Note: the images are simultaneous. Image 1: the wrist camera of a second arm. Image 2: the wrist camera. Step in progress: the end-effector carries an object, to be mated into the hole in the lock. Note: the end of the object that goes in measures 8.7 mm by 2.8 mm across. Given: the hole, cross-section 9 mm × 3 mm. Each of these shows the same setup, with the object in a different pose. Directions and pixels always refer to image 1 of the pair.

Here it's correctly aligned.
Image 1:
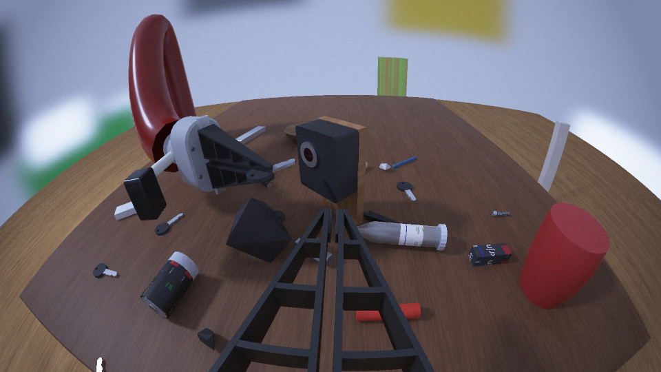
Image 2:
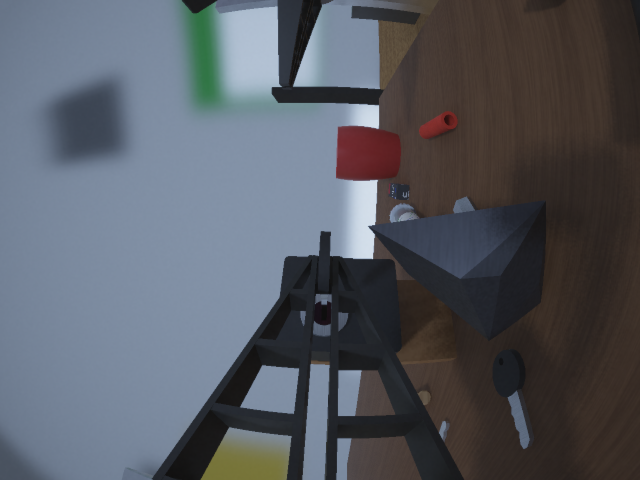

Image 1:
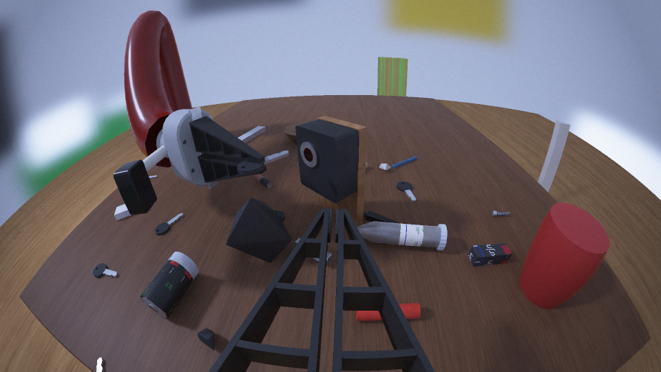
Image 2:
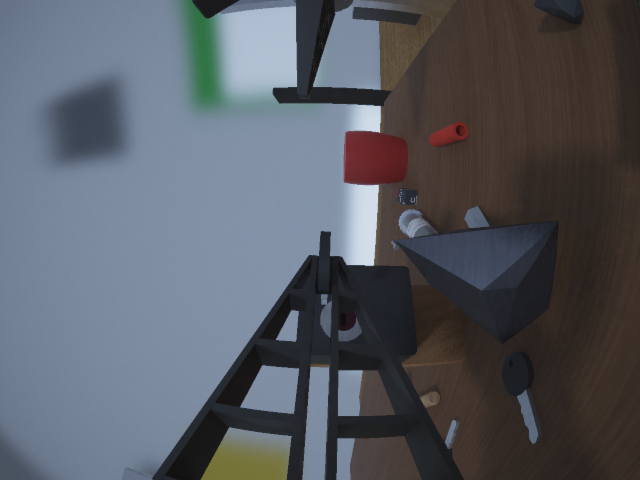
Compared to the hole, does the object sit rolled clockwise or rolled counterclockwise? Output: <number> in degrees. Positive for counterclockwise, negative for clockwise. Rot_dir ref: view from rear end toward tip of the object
0.0
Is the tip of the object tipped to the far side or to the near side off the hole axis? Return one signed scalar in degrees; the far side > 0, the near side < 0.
0.0
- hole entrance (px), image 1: (308, 154)

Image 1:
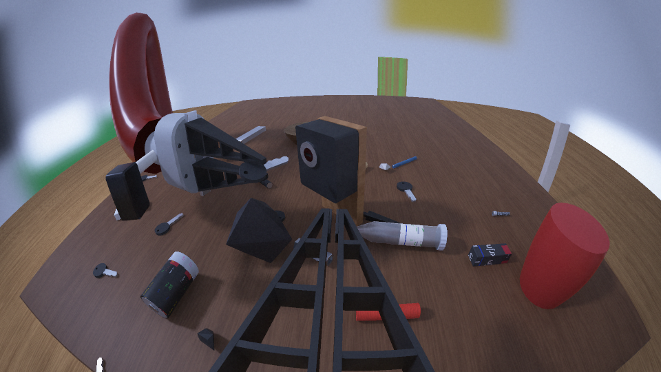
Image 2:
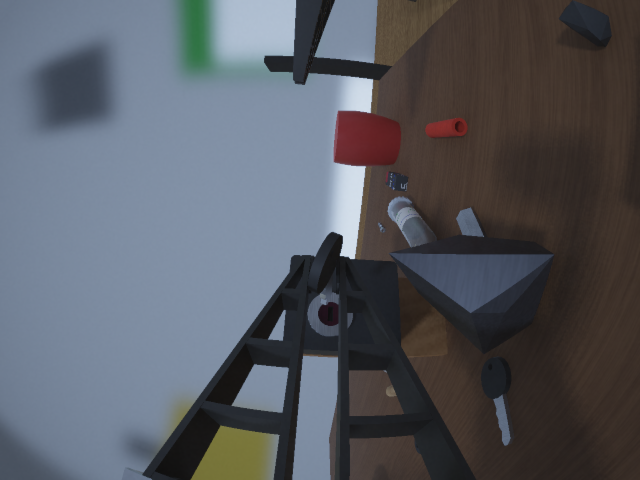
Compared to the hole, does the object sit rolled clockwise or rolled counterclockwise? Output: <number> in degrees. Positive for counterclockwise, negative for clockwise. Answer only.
-23.0
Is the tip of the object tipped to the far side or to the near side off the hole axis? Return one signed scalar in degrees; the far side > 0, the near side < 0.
7.4
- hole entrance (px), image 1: (308, 154)

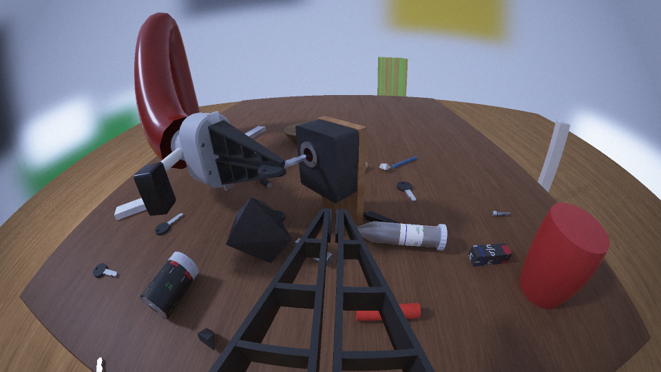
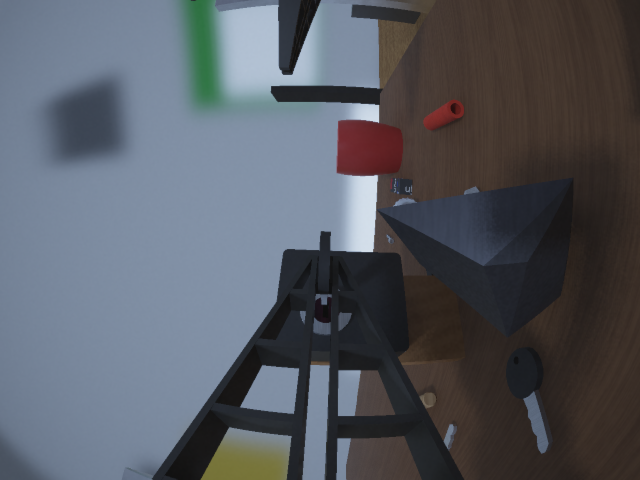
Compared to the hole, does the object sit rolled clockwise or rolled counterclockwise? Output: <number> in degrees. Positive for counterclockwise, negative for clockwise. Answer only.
0.0
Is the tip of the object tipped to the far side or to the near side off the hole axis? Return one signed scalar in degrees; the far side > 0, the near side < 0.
0.1
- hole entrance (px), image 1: (308, 154)

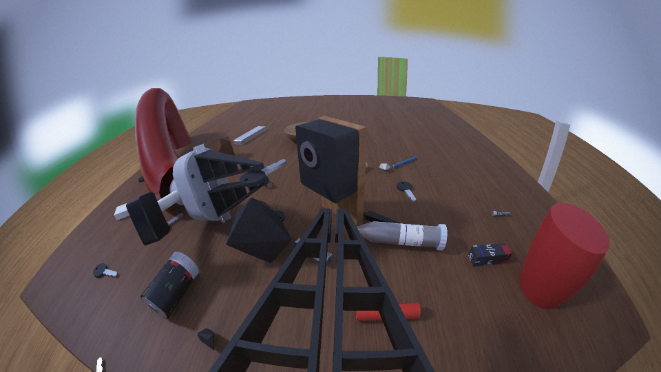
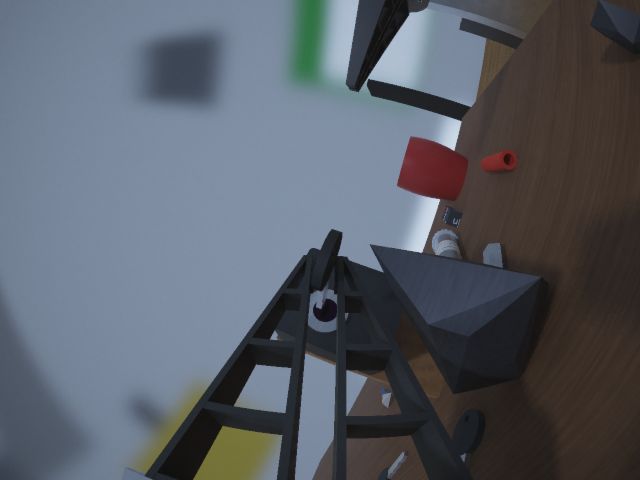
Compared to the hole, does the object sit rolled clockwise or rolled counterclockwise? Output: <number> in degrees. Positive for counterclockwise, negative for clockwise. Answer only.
1.9
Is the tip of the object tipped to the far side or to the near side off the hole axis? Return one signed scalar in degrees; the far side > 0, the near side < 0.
6.2
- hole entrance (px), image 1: (308, 154)

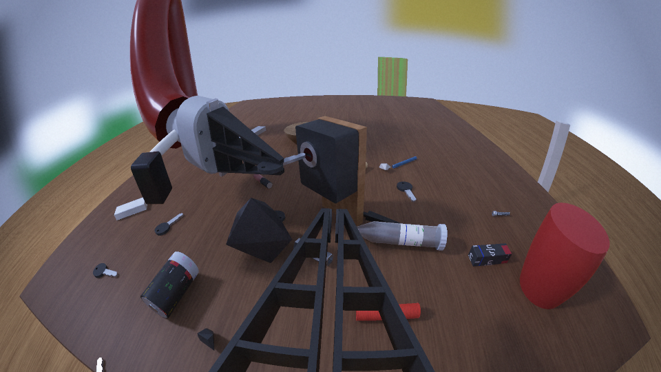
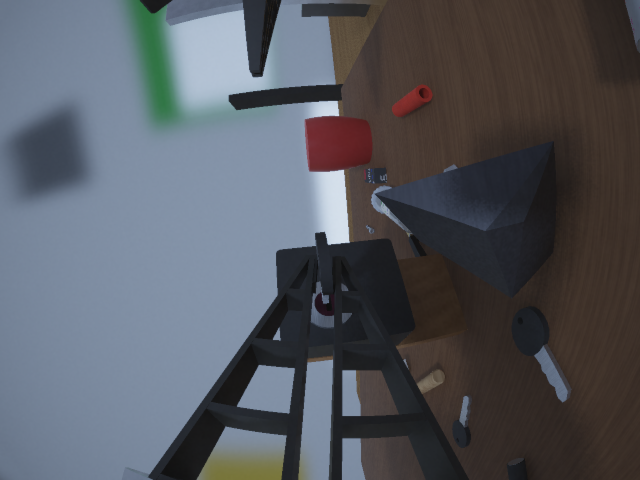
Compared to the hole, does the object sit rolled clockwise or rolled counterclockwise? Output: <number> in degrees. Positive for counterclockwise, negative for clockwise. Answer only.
0.5
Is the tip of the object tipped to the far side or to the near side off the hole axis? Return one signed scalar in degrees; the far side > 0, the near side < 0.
-0.4
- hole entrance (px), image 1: (308, 154)
